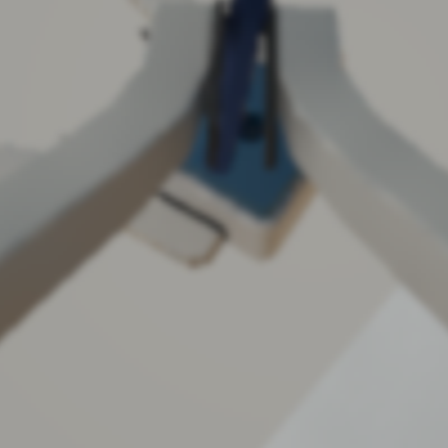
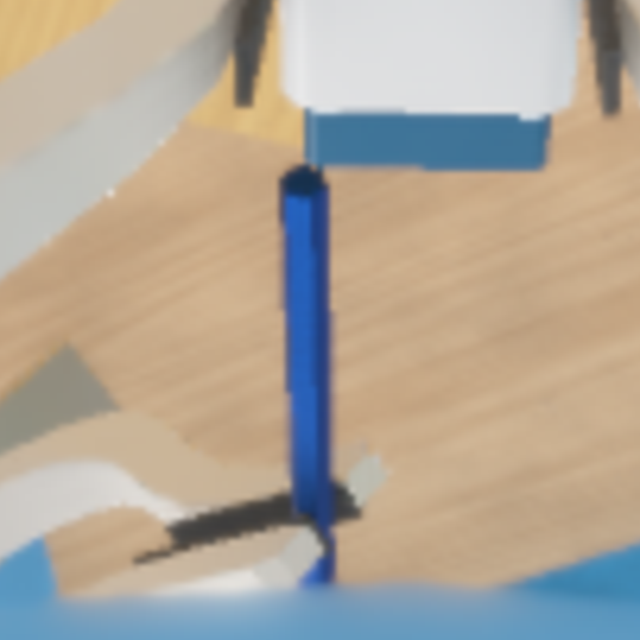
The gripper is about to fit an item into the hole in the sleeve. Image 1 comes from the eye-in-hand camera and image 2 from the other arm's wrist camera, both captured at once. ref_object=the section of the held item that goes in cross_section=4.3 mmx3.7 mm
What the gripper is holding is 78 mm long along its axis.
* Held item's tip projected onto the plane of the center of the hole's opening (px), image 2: x=302, y=83
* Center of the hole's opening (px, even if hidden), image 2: x=427, y=94
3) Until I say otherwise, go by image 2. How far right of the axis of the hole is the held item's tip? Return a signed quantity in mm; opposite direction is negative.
-10.0
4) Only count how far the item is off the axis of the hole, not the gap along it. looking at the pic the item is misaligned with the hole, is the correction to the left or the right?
to the right
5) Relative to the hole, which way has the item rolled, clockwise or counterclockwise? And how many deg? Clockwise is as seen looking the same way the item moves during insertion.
Unclear from this view: probably between 3 deg clockwise and 33 deg counterclockwise. I'd look again from closer, or from another side.
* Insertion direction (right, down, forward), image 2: [0.04, -0.80, -0.60]
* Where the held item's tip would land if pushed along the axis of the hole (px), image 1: x=218, y=185
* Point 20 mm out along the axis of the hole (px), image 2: x=422, y=276
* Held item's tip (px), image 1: x=217, y=162
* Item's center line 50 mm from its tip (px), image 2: x=312, y=531
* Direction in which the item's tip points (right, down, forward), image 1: [-0.12, 0.30, 0.95]
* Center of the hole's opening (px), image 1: x=251, y=127
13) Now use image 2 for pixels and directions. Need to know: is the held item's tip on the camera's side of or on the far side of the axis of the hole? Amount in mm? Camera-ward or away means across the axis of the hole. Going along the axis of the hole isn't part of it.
Far side, 1.3 mm
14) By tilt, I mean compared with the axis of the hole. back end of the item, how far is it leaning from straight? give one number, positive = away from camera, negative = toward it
+4°
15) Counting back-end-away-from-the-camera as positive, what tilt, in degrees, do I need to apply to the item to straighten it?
-4 degrees
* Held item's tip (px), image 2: x=303, y=179
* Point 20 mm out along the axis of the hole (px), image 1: x=253, y=74
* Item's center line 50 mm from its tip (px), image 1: x=246, y=24
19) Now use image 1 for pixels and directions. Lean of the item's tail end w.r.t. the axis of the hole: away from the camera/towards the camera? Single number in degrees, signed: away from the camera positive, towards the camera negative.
-2
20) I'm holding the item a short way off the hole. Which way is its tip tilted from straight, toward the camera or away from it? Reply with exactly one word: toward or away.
away
